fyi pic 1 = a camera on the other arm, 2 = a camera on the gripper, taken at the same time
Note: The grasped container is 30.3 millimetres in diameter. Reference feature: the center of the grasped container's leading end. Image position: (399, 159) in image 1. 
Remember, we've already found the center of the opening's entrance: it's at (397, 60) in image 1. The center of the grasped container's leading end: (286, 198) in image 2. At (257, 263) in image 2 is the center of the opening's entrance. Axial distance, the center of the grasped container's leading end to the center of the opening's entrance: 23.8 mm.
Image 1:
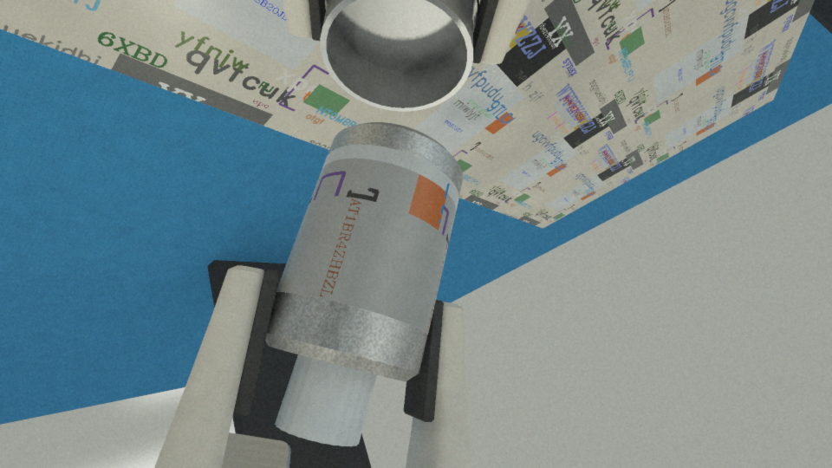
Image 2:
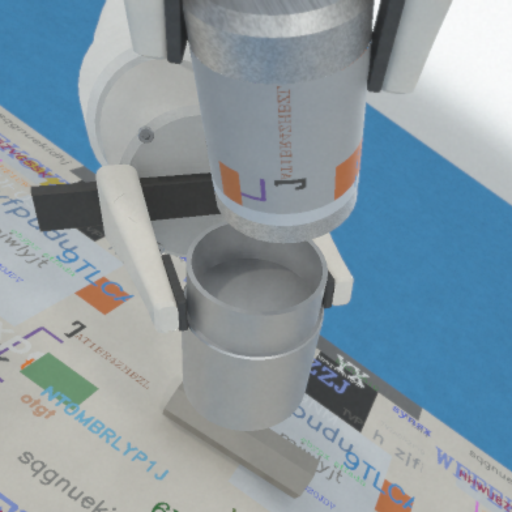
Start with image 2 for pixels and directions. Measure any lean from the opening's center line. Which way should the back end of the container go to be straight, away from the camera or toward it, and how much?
Away from the camera, 7 degrees.
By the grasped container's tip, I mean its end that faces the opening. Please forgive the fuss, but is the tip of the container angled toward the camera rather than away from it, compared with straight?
No
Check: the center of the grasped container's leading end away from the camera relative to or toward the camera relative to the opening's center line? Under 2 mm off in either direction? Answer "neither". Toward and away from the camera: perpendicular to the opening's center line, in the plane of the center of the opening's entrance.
Toward
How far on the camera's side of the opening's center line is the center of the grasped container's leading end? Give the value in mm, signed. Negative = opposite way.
4.3
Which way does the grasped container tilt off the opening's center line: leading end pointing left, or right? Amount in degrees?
Right, 8°
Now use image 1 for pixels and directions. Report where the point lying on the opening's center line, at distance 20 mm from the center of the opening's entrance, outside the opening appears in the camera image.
(390, 128)
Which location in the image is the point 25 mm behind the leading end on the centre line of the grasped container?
(368, 262)
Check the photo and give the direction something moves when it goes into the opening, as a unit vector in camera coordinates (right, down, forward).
[0.05, -0.92, 0.39]
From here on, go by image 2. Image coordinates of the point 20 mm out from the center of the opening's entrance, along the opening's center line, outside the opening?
(265, 197)
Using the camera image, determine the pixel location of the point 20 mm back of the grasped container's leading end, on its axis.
(283, 117)
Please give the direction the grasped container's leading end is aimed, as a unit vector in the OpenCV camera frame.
[0.02, 0.54, 0.84]
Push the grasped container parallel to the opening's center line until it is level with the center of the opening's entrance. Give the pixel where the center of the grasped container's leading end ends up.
(275, 277)
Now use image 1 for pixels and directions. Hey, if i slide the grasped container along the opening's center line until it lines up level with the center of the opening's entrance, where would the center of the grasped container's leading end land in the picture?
(406, 79)
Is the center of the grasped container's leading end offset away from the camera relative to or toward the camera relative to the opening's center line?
Away
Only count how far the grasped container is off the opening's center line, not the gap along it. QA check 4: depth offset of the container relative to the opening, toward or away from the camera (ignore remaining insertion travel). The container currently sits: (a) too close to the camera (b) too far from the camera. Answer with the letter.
b
